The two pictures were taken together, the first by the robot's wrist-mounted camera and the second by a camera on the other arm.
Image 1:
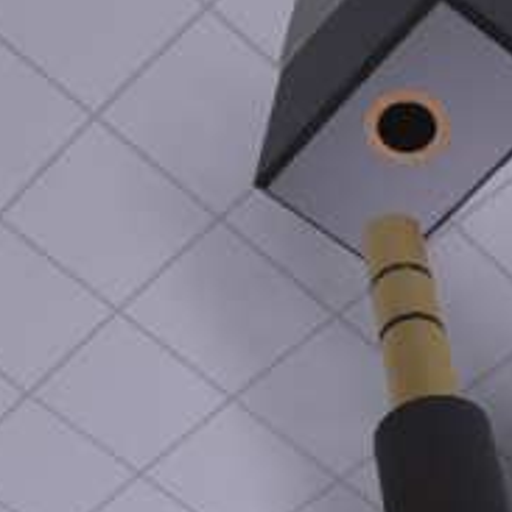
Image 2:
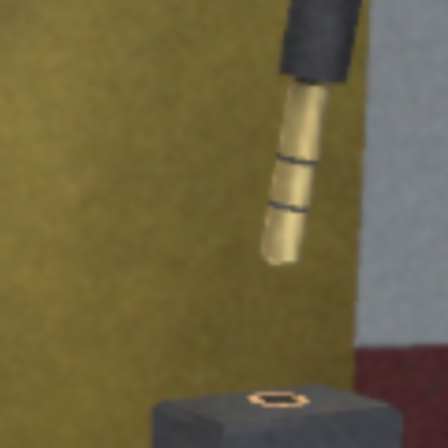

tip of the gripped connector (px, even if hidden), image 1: (390, 231)
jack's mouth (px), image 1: (406, 127)
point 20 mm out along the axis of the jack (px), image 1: (399, 215)
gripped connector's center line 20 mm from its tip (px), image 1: (416, 361)
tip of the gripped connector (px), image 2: (278, 261)
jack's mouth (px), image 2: (278, 399)
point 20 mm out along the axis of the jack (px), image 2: (283, 278)
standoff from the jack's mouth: 22.7 mm
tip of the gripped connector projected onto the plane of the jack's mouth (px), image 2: (273, 399)
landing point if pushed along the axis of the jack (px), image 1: (400, 129)
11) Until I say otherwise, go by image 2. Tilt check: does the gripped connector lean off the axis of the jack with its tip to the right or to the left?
left
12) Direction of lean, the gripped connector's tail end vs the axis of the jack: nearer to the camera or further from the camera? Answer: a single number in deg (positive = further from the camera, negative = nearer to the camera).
-8.4
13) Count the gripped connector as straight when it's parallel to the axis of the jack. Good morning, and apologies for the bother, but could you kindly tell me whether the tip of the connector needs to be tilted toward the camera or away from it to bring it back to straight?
Toward
